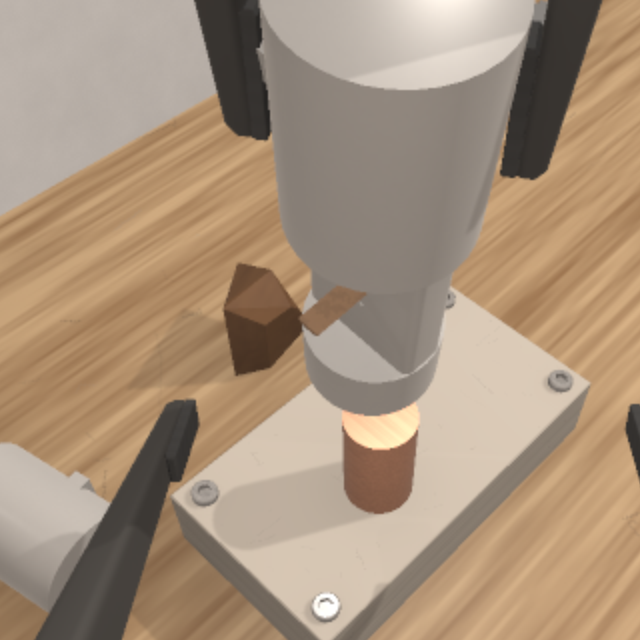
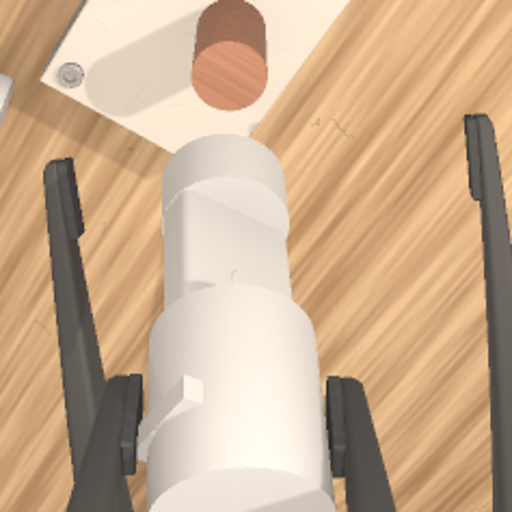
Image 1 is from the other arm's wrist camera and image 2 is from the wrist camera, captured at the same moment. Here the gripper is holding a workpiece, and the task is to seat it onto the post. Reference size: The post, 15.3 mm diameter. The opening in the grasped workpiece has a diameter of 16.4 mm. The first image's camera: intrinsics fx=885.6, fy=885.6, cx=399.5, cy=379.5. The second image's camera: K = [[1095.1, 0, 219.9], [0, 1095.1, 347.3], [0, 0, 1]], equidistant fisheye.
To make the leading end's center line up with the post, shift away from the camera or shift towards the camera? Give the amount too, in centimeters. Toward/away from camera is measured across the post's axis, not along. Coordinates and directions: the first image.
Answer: 0.79 cm away
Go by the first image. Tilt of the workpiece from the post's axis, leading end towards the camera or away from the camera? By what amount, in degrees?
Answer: 10° away
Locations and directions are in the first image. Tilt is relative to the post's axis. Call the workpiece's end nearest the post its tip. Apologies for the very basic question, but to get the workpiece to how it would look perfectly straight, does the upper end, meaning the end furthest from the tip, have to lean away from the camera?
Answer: Yes
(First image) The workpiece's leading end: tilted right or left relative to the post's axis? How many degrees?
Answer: 1° left
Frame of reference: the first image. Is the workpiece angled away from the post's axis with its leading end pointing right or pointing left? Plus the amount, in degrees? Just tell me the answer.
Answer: 1° left
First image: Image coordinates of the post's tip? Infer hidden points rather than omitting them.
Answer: [380, 416]
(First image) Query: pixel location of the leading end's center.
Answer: [371, 356]
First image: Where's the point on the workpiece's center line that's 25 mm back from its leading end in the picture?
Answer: [377, 273]
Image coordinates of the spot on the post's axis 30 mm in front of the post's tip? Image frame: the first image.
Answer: [384, 318]
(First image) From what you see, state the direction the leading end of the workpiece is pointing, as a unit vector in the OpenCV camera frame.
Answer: [-0.06, 0.44, 0.89]
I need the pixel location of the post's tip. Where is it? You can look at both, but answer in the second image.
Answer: [229, 76]
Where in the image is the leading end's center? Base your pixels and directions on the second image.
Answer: [223, 182]
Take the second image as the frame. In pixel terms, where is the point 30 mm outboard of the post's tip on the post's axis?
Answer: [226, 143]
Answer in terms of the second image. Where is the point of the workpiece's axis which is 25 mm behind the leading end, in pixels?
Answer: [228, 276]
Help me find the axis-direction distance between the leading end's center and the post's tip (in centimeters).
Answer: 2.95
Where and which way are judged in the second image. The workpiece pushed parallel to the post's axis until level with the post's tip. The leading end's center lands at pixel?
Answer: [226, 113]
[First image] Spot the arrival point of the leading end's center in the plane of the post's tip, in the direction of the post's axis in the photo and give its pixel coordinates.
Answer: [369, 450]
